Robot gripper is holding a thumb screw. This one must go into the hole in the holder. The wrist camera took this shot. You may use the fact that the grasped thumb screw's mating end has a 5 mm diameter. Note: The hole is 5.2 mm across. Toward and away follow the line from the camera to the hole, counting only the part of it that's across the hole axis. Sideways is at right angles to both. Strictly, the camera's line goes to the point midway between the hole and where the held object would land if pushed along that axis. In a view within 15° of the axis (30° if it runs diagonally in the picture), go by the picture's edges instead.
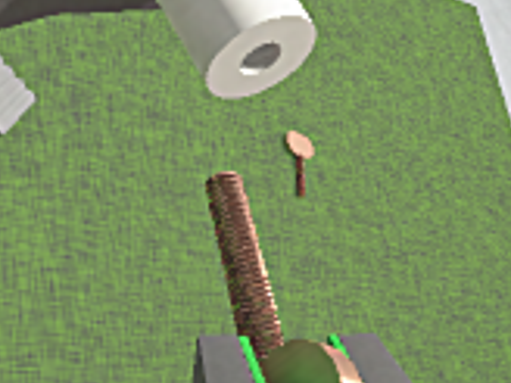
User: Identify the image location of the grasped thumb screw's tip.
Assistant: (223, 182)
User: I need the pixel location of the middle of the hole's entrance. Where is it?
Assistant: (261, 58)
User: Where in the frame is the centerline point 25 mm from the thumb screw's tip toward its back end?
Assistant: (262, 348)
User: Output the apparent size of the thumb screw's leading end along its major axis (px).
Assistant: 38 px
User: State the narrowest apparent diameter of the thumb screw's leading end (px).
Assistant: 24 px
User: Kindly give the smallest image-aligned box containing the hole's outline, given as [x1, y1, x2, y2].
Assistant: [240, 42, 281, 73]
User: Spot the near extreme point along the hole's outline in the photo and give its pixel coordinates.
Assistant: (255, 47)
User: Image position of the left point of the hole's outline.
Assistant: (241, 70)
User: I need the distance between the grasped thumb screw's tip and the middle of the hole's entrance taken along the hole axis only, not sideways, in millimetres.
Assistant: 4.7 mm
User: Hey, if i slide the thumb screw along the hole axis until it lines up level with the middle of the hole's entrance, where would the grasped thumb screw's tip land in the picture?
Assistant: (208, 155)
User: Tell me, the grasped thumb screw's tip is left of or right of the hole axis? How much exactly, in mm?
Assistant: Left, 11.5 mm
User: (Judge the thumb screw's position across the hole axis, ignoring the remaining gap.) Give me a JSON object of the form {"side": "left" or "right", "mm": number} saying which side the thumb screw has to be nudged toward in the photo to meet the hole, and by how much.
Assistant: {"side": "right", "mm": 11.5}
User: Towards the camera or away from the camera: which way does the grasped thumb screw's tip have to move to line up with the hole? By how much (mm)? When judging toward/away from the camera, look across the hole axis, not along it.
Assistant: Towards, 14.4 mm
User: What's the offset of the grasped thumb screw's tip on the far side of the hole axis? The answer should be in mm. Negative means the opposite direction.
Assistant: 14.4
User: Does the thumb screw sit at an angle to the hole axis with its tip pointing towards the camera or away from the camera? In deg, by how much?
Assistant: Away, 16 degrees
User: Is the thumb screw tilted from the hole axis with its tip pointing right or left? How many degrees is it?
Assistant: Right, 11 degrees
